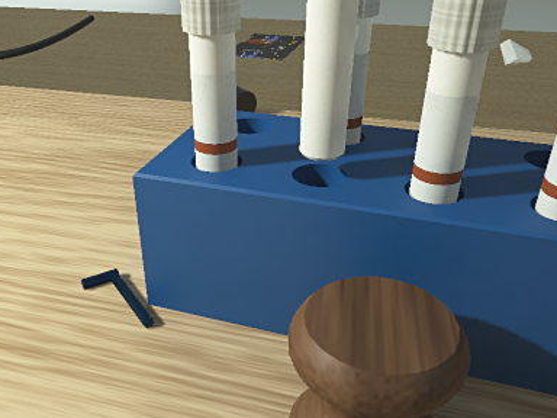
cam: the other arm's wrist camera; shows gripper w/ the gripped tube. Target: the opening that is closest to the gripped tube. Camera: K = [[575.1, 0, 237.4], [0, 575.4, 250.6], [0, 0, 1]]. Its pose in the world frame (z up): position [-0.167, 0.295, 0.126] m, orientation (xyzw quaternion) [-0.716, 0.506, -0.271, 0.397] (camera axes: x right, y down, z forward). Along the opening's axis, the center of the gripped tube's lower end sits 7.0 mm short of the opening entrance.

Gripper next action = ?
It's lined up and straight, so slide it straight in.

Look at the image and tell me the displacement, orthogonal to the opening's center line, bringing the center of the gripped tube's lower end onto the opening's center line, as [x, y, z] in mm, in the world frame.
[-0.6, 0.3, 0.0]

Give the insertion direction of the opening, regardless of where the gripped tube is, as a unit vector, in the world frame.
[0.00, 0.00, -1.00]

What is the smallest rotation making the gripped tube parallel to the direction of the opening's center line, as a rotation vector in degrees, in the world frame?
[0, 0, 0]

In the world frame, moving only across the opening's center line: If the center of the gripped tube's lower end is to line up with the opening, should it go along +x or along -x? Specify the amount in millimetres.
-x, 1 mm

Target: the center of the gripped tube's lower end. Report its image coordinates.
[321, 152]

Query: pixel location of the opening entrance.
[319, 174]

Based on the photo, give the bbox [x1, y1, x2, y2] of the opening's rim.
[292, 163, 346, 187]

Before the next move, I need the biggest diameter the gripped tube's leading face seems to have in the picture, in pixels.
40 px

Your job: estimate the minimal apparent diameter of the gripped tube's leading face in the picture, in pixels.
16 px

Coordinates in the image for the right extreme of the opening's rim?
[346, 176]

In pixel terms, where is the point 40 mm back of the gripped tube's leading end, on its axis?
[332, 9]

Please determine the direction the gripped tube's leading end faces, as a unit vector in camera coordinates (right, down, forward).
[0.01, 0.84, 0.54]

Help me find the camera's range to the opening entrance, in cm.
17.8 cm

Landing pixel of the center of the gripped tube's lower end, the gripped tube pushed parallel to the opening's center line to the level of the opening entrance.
[320, 174]

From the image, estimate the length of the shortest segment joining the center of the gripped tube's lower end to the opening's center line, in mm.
1 mm
